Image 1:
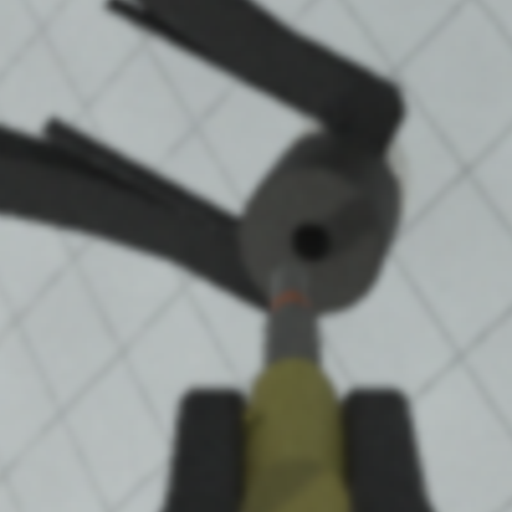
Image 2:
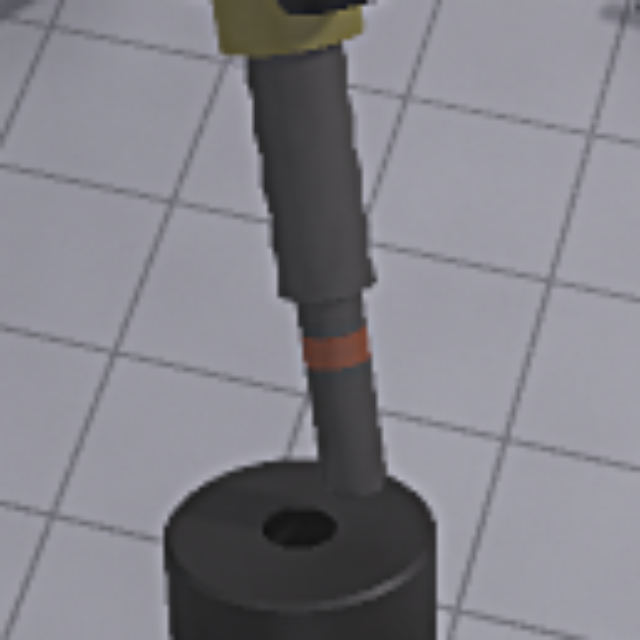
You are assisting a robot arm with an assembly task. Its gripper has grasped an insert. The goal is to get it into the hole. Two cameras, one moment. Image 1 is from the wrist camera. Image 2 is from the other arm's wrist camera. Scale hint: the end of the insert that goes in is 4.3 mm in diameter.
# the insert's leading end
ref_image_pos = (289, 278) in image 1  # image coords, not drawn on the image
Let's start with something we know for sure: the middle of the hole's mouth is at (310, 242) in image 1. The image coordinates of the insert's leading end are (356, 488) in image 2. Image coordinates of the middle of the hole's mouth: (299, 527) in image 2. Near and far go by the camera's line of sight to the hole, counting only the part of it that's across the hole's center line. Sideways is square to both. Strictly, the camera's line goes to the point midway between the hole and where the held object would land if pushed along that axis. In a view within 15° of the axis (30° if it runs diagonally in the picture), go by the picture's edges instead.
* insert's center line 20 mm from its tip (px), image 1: (292, 359)
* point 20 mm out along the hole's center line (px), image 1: (270, 313)
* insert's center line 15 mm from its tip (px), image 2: (324, 266)
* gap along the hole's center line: 3.0 mm
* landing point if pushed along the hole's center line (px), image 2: (357, 526)
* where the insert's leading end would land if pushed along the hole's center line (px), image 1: (295, 268)

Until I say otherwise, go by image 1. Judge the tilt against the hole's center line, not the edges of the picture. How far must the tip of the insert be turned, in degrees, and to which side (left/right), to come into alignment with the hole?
12 degrees, right

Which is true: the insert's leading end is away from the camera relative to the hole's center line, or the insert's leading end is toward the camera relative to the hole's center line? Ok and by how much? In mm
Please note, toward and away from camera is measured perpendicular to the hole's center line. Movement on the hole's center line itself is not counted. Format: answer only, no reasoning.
3.8 mm away

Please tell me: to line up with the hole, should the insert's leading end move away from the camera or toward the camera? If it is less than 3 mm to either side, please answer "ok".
toward

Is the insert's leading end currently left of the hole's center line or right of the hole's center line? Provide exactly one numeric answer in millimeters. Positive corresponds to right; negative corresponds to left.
0.0

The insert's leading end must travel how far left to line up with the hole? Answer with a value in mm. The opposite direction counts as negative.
0.0

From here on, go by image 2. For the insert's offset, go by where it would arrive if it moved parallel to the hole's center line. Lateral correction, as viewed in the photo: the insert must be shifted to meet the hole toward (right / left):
Left

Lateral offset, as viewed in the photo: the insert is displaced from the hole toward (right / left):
Right

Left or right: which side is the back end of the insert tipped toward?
Left

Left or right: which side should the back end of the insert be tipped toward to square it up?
Right
